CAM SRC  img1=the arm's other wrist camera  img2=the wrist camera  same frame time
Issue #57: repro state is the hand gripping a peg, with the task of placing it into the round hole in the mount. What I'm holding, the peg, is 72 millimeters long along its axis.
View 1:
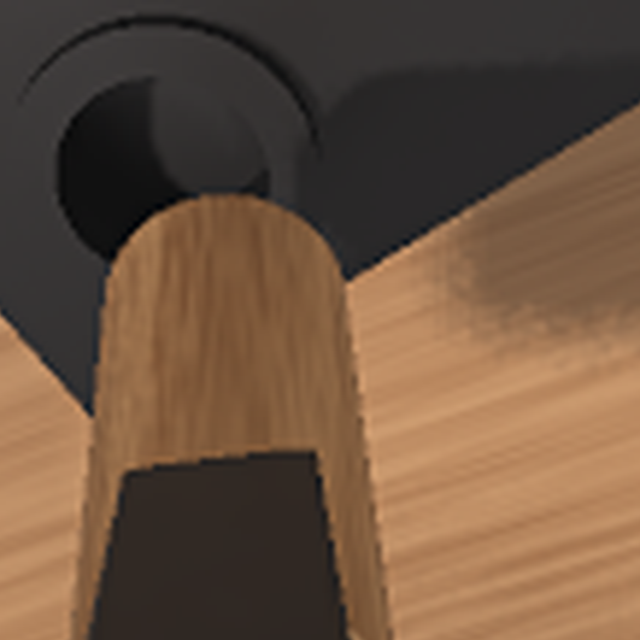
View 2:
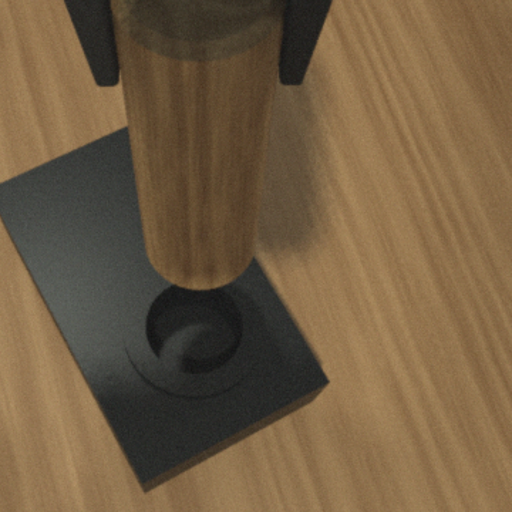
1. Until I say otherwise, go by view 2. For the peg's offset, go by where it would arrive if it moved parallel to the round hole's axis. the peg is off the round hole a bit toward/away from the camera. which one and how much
away, 9.5 mm
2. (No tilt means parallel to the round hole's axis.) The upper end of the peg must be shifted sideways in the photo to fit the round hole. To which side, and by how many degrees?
Right, 4°
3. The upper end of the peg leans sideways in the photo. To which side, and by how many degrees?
Left, 4°
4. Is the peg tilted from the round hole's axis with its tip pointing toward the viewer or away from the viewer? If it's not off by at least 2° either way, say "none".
Toward
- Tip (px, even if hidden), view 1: (225, 303)
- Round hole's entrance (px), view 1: (161, 181)
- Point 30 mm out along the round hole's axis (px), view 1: (130, 312)
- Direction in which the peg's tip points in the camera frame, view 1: [0.01, -0.58, 0.82]
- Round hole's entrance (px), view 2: (194, 326)
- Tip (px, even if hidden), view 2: (200, 243)
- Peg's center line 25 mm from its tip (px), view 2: (199, 178)
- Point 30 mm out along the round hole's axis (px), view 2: (200, 284)
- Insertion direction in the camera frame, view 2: [-0.05, 0.28, 0.96]
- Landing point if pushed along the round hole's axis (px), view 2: (194, 290)
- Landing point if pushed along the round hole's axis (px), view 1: (246, 174)
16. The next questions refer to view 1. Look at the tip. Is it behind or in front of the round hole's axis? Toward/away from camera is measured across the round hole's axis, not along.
In front
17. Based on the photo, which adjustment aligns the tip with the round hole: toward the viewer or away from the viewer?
Away
